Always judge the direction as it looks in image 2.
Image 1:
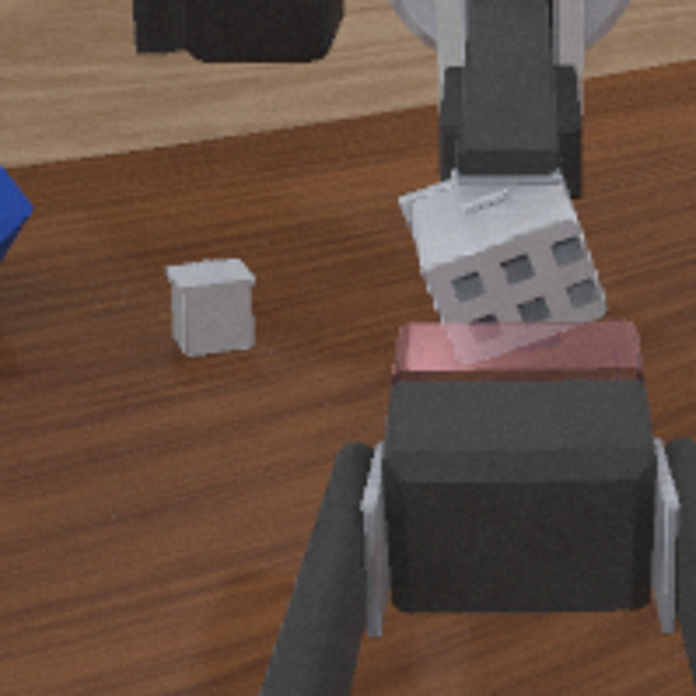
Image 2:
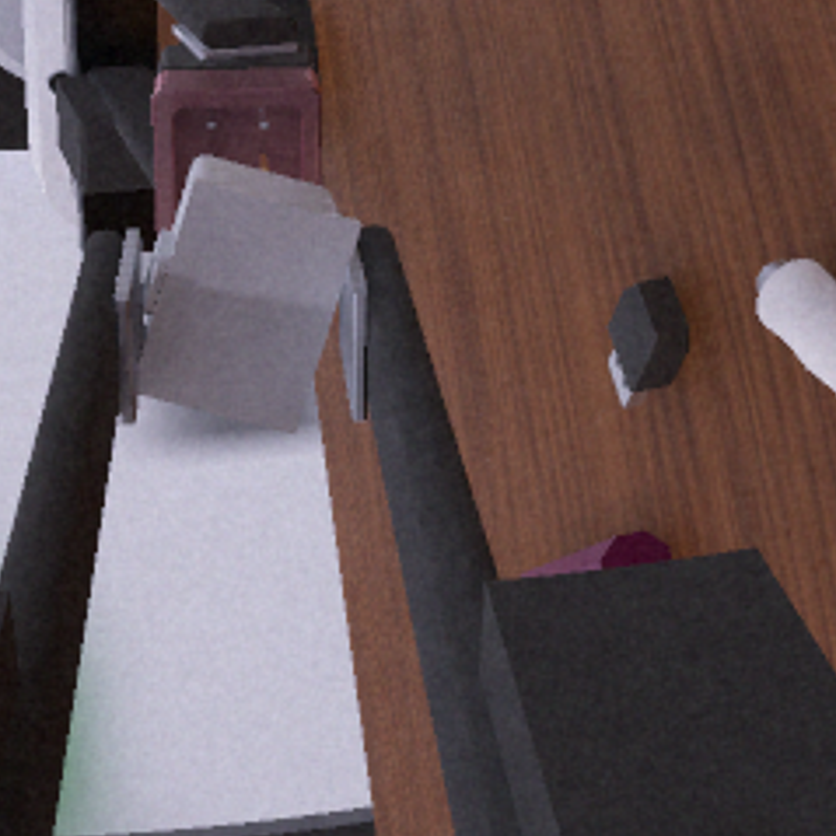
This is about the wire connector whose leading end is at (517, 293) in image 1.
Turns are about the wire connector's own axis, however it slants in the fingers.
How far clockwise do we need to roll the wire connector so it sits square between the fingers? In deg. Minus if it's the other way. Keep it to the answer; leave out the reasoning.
-17
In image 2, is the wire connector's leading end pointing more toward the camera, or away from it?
away
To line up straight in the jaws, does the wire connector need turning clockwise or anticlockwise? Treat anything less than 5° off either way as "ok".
anticlockwise
